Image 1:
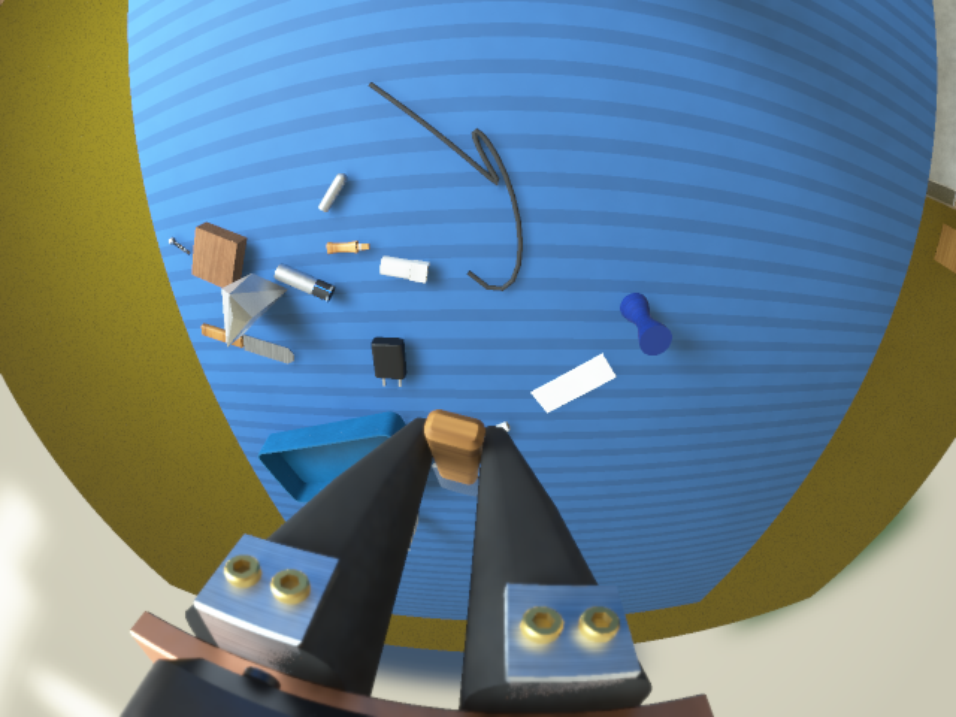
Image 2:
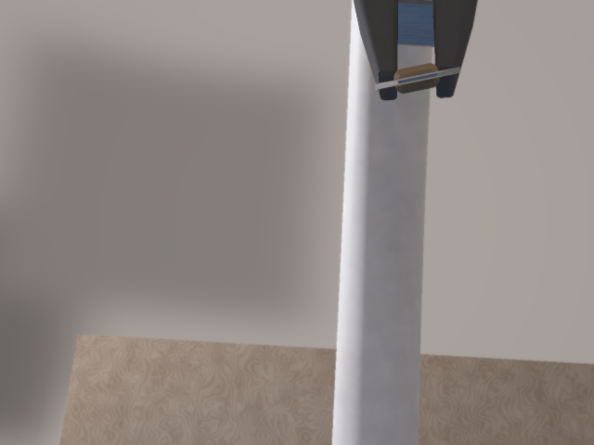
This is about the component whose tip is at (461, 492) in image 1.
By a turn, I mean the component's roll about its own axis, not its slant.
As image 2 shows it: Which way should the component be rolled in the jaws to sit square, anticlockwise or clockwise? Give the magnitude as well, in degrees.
clockwise, 9 degrees
